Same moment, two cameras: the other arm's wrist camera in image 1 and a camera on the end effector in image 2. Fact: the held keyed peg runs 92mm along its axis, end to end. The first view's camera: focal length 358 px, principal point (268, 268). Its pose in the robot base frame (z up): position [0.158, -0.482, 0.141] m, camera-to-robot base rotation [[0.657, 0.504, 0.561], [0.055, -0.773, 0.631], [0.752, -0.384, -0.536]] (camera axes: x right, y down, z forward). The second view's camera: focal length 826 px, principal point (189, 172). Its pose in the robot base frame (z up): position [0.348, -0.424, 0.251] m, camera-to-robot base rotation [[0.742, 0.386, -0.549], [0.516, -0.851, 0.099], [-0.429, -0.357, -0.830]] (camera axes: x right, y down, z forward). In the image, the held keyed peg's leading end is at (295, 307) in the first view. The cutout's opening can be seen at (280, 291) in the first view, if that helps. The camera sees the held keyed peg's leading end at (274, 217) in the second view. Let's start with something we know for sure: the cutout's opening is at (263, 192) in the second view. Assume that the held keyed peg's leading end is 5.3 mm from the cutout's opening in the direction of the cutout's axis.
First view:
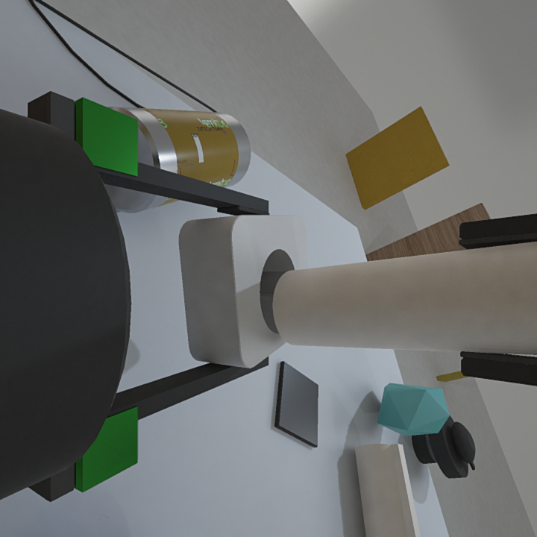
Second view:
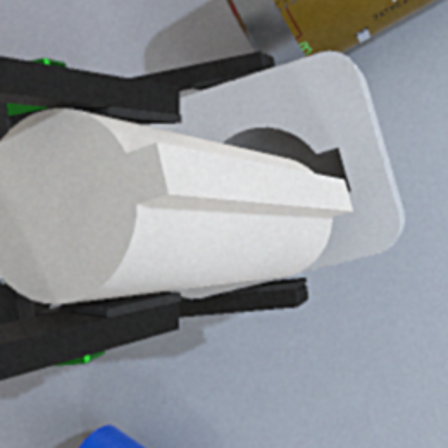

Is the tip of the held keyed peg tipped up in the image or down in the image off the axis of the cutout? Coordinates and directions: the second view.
Down

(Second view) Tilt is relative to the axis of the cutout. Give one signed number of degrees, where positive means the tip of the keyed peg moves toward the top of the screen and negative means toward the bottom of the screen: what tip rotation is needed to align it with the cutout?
4

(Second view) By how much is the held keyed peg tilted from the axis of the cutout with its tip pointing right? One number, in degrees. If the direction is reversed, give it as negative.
11

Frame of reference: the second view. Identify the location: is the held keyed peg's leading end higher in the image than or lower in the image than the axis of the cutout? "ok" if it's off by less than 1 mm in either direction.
Lower

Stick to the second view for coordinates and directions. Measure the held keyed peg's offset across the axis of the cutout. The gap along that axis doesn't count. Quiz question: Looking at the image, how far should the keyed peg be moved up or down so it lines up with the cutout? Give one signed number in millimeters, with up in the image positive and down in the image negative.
+6.2 mm
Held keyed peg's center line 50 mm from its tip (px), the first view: (425, 302)
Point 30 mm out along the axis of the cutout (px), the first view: (354, 292)
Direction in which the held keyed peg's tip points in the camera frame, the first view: [-0.78, 0.10, 0.62]
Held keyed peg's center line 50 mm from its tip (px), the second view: (181, 212)
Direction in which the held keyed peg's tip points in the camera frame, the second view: [0.46, 0.07, 0.88]
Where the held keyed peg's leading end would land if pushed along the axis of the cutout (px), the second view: (278, 216)
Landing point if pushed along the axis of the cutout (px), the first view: (283, 306)

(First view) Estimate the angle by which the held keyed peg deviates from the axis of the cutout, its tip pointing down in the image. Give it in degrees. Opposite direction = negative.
4

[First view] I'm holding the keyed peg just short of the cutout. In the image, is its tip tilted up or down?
Down
